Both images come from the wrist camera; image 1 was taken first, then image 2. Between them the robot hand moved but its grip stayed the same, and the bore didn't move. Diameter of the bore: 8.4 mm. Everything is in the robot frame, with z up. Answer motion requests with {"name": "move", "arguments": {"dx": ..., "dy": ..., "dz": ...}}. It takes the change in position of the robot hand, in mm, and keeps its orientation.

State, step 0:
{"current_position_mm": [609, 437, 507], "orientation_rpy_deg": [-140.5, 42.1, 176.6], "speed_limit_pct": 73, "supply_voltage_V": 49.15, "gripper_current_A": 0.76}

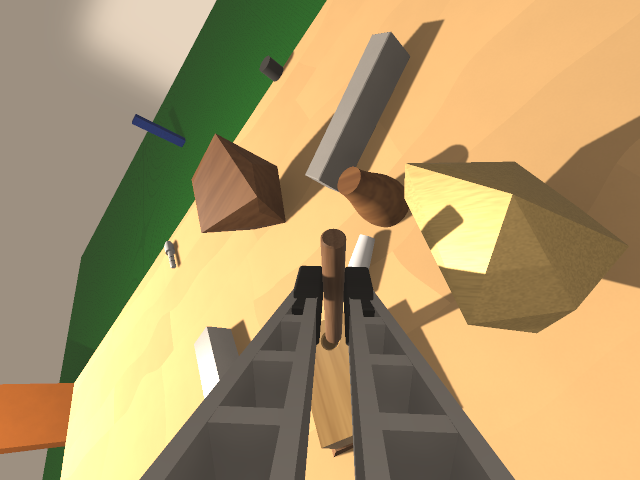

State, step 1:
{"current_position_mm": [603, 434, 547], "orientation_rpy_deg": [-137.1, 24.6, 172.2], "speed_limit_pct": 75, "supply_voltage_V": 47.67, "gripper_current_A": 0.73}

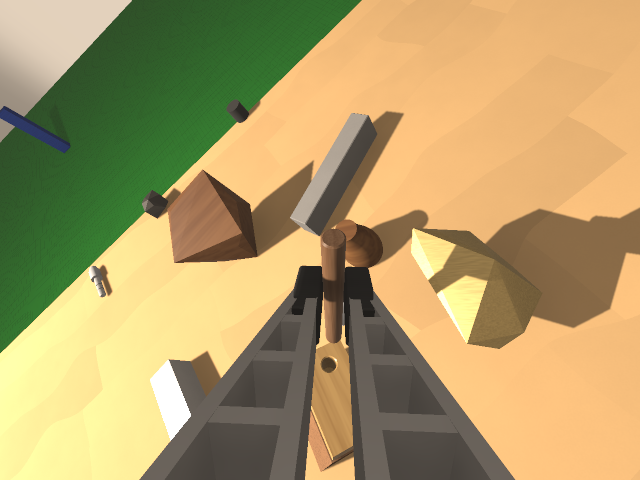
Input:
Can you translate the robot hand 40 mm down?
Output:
{"name": "move", "arguments": {"dx": 0, "dy": 0, "dz": -40}}
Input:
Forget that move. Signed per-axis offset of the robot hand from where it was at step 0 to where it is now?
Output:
[-6, -3, 40]
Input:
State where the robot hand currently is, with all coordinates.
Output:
[603, 434, 547]
